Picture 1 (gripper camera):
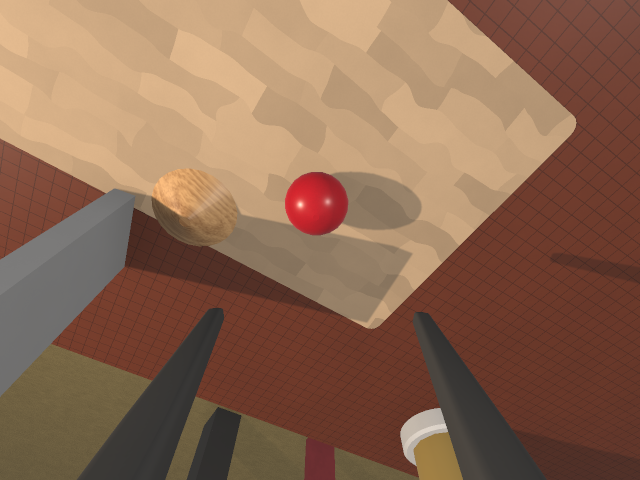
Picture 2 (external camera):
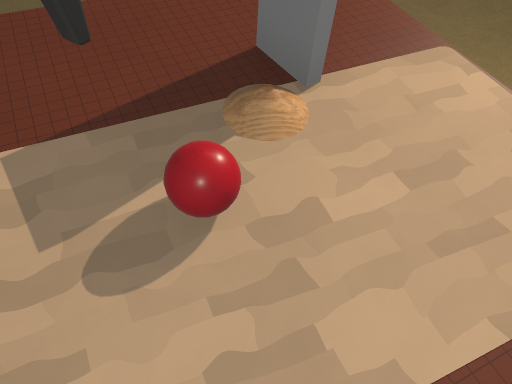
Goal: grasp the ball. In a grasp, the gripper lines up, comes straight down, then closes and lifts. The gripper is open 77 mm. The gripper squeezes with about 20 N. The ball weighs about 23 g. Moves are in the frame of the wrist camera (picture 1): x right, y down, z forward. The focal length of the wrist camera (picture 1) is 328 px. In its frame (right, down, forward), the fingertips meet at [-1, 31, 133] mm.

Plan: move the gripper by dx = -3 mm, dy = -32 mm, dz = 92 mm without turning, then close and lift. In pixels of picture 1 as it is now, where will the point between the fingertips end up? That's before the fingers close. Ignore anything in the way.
[314, 238]

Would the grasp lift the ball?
No.

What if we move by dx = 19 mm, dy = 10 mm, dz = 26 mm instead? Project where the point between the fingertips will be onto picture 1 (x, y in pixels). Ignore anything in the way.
[357, 323]

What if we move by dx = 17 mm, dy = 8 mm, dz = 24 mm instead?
[354, 320]

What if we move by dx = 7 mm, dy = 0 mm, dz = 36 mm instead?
[332, 299]

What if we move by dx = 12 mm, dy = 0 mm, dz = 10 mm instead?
[346, 310]

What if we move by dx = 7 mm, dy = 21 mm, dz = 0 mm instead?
[334, 366]

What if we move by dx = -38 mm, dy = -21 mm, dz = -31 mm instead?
[195, 271]

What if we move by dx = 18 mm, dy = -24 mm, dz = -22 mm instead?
[371, 259]
